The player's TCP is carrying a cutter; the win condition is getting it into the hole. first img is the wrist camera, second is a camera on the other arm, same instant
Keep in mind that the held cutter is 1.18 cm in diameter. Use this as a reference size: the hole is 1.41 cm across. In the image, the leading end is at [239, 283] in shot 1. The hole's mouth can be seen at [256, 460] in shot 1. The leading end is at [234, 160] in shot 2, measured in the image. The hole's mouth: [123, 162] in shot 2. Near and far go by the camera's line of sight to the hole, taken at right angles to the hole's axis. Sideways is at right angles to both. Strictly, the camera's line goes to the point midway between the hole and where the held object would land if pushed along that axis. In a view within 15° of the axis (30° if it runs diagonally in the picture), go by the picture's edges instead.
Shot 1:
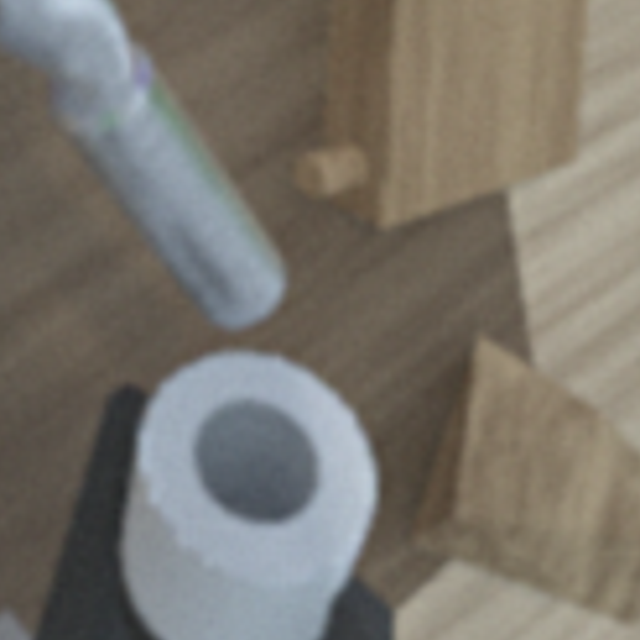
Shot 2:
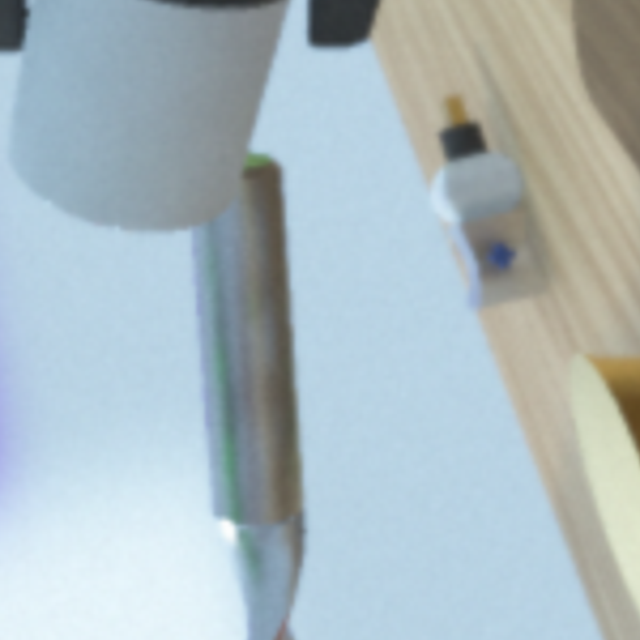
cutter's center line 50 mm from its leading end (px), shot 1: [73, 50]
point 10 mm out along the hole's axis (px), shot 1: [268, 416]
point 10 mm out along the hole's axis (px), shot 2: [106, 235]
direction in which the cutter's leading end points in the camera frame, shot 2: [-0.07, -0.99, -0.11]
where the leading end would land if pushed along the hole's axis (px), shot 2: [243, 127]
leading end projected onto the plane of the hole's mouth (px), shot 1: [234, 305]
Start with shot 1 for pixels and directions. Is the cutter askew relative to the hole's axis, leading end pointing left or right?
right
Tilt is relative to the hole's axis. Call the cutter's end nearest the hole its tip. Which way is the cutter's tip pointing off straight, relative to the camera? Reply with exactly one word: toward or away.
away
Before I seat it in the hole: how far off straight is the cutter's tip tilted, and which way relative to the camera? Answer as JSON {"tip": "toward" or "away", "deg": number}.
{"tip": "away", "deg": 12}
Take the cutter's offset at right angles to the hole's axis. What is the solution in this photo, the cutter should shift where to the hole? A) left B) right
B
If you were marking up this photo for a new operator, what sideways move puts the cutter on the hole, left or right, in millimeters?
Right, 6.6 mm
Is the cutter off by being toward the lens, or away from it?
Away from the lens, 17.6 mm.
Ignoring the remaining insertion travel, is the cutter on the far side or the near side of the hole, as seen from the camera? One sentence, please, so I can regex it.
It is on the far side.
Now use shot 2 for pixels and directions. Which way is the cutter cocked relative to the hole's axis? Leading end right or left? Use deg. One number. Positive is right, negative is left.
-18
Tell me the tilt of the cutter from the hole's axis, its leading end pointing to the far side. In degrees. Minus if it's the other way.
+20
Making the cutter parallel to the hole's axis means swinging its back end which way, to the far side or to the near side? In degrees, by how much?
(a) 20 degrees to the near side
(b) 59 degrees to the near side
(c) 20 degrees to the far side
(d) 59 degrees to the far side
c
